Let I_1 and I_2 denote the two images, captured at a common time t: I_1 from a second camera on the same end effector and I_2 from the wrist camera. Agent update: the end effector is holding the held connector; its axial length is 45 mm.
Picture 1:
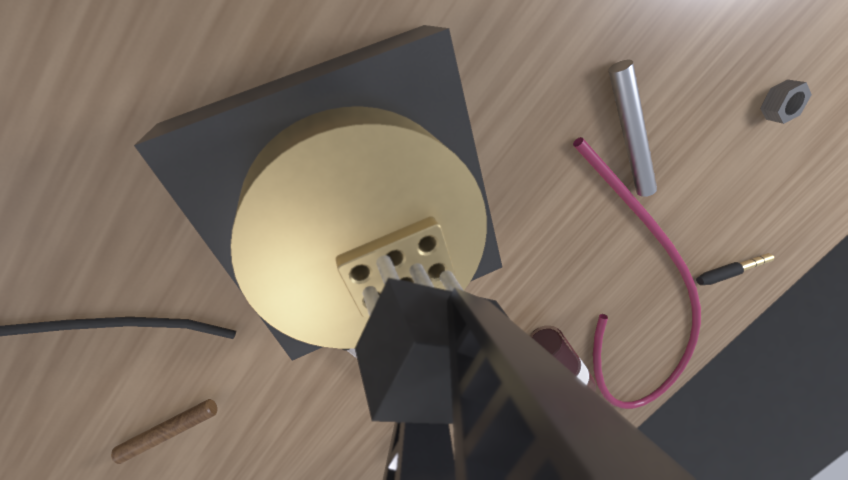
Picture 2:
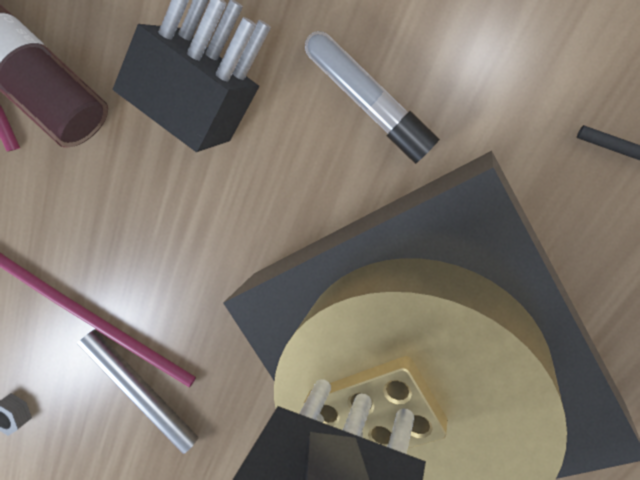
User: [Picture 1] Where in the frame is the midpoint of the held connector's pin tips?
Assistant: (408, 283)

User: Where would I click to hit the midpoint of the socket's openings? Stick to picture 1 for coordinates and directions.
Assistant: (400, 273)

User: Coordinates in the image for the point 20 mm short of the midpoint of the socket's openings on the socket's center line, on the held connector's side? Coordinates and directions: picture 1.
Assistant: (416, 309)

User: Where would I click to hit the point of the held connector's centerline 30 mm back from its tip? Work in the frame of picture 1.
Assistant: (438, 346)

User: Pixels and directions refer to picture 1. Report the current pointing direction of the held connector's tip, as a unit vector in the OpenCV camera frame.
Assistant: [-0.31, -0.49, 0.82]

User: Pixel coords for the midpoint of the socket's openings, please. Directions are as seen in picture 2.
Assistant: (371, 420)

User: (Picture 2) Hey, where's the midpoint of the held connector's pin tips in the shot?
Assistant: (359, 417)

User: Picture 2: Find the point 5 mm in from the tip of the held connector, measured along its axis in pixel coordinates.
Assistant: (354, 429)

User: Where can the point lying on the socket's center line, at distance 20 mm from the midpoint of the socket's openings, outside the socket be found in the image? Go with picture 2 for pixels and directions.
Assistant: (355, 473)

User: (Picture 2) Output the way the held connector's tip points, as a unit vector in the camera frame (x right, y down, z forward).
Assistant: [0.31, -0.32, 0.89]

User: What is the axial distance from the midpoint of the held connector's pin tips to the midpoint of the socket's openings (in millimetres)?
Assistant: 2.5 mm

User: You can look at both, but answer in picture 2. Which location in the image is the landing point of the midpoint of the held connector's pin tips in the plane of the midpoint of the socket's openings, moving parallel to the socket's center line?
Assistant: (361, 411)

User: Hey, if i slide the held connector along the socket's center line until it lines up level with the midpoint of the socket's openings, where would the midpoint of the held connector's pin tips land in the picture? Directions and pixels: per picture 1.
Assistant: (406, 279)

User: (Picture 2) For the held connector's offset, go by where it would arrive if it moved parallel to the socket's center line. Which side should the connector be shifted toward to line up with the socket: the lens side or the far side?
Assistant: the far side

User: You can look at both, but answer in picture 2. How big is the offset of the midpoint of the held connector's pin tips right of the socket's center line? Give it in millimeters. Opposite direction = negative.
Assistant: -3.5

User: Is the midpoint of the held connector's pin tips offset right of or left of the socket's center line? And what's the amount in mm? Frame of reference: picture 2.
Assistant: Left, 3.5 mm

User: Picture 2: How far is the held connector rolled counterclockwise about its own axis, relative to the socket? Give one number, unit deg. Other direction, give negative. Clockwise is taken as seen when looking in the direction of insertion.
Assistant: -42.4

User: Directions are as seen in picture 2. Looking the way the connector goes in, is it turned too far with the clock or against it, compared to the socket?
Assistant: With it

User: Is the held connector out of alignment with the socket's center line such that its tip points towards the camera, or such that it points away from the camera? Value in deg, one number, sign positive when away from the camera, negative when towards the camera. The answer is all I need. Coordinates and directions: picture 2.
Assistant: +0.2

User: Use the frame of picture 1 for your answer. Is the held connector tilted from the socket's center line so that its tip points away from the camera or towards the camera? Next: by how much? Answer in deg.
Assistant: Towards, 0.8°

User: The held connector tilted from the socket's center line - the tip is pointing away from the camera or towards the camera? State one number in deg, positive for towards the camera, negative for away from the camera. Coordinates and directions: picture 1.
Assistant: +0.8
